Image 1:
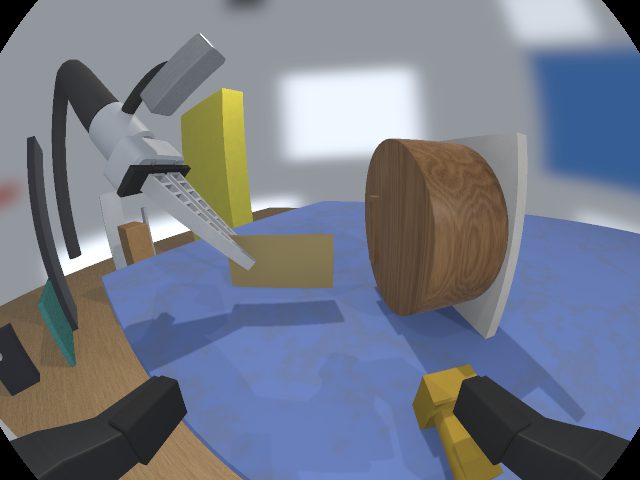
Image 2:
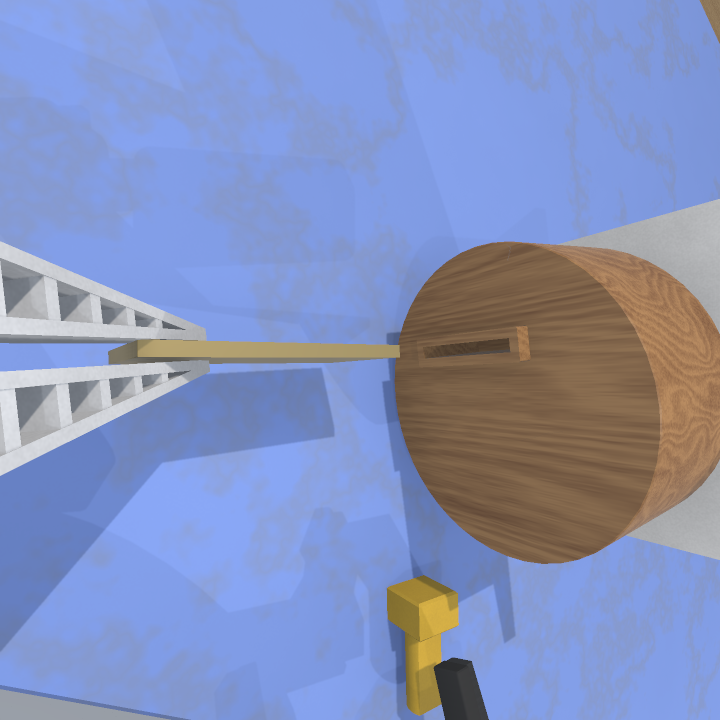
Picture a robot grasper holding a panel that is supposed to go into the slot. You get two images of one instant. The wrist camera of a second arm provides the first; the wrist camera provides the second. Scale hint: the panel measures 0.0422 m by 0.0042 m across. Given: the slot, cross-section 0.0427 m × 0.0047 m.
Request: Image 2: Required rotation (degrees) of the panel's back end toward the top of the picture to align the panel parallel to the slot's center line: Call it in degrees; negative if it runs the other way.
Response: -5

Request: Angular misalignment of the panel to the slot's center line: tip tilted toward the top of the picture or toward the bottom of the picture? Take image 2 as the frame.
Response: down

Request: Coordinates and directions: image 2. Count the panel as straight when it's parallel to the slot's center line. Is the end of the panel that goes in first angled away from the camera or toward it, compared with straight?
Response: away

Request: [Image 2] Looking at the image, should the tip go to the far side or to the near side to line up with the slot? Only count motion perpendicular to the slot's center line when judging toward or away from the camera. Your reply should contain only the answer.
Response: near side

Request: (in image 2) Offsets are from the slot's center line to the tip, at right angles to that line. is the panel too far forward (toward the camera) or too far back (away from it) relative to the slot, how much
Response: too far back, 22.4 mm

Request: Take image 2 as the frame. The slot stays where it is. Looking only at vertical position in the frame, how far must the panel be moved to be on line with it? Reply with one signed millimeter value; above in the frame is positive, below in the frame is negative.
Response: -2.1 mm

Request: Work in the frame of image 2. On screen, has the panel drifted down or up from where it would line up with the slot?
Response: Up
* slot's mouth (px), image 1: (371, 230)
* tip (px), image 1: (333, 261)
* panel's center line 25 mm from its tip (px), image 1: (299, 262)
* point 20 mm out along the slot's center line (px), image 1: (344, 232)
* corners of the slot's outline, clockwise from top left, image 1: (369, 200), (371, 201), (372, 258), (370, 256)
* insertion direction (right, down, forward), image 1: [0.99, -0.09, 0.06]
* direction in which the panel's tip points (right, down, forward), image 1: [1.00, -0.01, -0.01]
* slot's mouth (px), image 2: (462, 349)
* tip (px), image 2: (362, 354)
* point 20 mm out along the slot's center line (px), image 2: (421, 354)
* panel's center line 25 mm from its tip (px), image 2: (304, 354)
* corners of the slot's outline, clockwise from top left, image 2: (423, 347), (508, 338), (510, 352), (424, 358)
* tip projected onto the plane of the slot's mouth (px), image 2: (421, 348)
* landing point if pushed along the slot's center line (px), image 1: (370, 257)

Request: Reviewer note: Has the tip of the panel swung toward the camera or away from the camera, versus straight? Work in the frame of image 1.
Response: The tip has swung 4° toward the camera.

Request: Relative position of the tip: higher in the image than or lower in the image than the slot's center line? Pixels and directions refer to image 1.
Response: lower
